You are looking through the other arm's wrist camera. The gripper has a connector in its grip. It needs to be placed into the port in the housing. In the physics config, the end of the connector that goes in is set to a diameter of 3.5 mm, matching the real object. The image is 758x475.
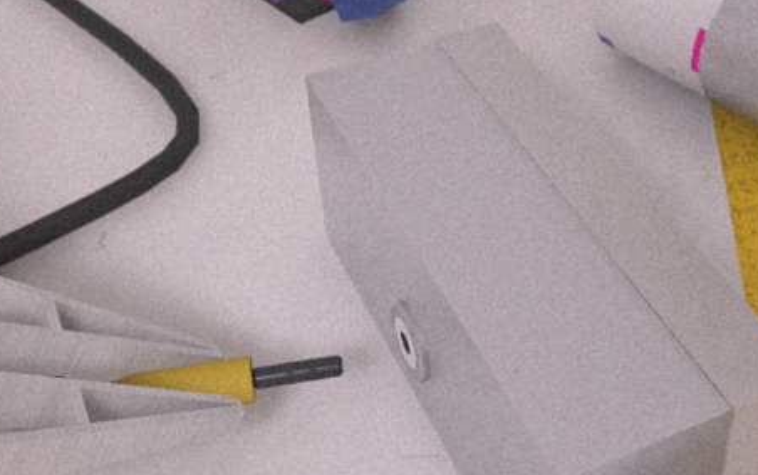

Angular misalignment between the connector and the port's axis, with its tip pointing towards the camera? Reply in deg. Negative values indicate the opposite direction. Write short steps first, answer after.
If it were straight, the connector would be seen about 80° from end-on
It's seen about 90° from end-on
Its back end leans 90 - 80 = 10° farther from the camera, so its tip points closer to the camera
Answer: +10

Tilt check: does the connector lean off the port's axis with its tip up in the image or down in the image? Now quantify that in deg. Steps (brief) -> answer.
Tip at (342, 365)
20 mm back along its center line: (213, 385)
If it were straight, that would be at (218, 409)
The difference has a component of 24.3 px up in the image
At about 6.46 px/mm, that's 24.3 / 6.46 = 3.8 mm
Its back end leans asin(3.8 / 20) = 11° that way, so its tip points down in the image
Answer: Down, 11 deg
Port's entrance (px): (405, 342)
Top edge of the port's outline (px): (401, 331)
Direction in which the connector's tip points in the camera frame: [0.97, -0.12, 0.22]
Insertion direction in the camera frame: [0.88, -0.28, 0.39]
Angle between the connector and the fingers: 34 deg
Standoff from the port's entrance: 11.1 mm
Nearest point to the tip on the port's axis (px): (341, 365)
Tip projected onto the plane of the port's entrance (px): (407, 342)
